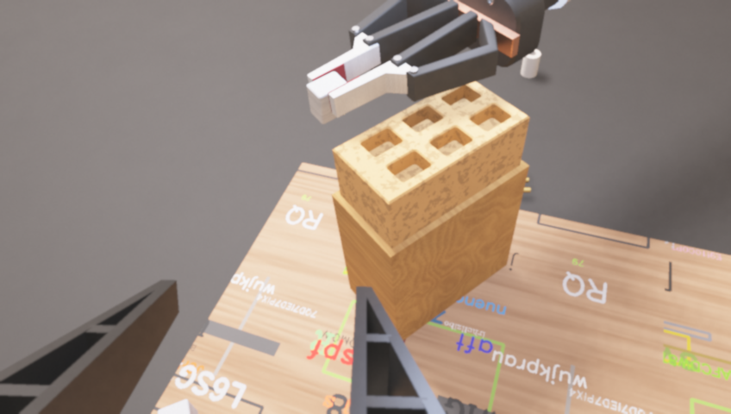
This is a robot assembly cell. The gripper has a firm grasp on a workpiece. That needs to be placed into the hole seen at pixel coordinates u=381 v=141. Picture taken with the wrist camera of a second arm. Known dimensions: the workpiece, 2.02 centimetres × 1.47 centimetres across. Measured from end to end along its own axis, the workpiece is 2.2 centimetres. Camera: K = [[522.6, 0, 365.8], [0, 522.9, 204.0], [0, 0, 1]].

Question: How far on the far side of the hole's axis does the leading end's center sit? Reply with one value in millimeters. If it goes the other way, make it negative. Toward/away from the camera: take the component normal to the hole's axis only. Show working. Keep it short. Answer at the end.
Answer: Leading end at (330, 111), hole at (381, 141)
Gap along the axis ≈ 0.8 mm
Pushed straight in, it lands at (330, 112)
Its miss has a component of 35.0 px to the far side
Scale that way ≈ 1.12 px/mm
Offset = 35.0 / 1.12 = 31.2 mm
Answer: 31.2

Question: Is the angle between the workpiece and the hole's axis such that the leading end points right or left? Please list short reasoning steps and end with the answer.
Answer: Leading end at (330, 111)
20 mm back along its center line: (327, 86)
If it were straight, that would be at (325, 84)
The difference has a component of 1.6 px right
At about 1.71 px/mm, that's 1.6 / 1.71 = 0.9 mm
Its rear end leans asin(0.9 / 20) = 3° that way, so its leading end points left
Answer: left

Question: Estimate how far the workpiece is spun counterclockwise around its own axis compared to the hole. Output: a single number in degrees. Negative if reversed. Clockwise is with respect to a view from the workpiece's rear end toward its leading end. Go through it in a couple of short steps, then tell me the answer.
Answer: Across its leading end, its midline runs from (317, 118) to (342, 104)
Matched to the hole, that would run from (317, 118) to (342, 104)
So it's rolled about 0°
Answer: 0

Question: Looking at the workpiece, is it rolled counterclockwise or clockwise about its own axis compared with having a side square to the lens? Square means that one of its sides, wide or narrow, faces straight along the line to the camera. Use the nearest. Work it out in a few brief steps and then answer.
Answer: Across its leading end, its midline runs from (317, 118) to (342, 104)
Square to the camera, that would run from (314, 112) to (345, 109)
So it's rolled about 29° counterclockwise
Answer: counterclockwise

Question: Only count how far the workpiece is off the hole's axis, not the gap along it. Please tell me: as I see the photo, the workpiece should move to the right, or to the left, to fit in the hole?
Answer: To the right

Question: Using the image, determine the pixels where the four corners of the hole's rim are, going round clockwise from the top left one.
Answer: (358, 142), (387, 126), (404, 140), (374, 156)

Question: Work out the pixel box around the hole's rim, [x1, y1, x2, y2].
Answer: [358, 126, 404, 156]

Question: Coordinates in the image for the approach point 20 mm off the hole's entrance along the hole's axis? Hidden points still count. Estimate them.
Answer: (379, 114)
